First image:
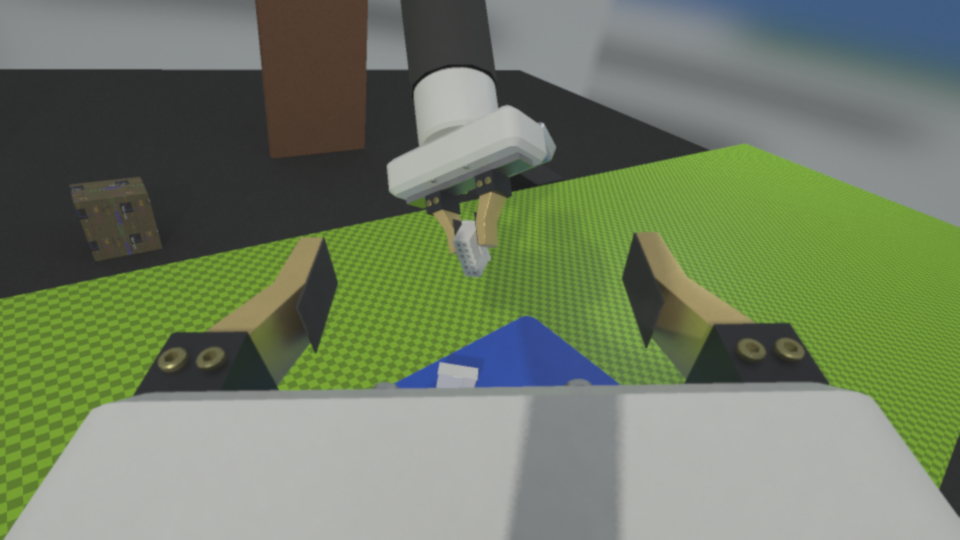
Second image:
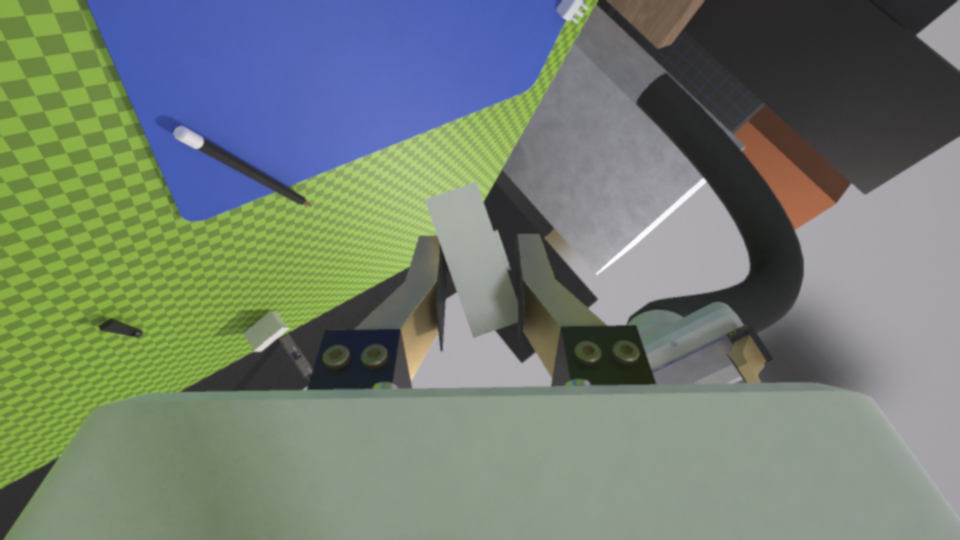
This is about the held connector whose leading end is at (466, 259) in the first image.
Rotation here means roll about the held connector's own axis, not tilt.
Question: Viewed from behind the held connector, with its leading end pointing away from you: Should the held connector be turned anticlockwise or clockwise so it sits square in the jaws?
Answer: Clockwise
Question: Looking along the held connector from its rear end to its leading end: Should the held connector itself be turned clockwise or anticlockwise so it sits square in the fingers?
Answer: Clockwise
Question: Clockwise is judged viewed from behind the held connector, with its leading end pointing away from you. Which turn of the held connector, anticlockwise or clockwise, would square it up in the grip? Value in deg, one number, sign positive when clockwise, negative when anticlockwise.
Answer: +18
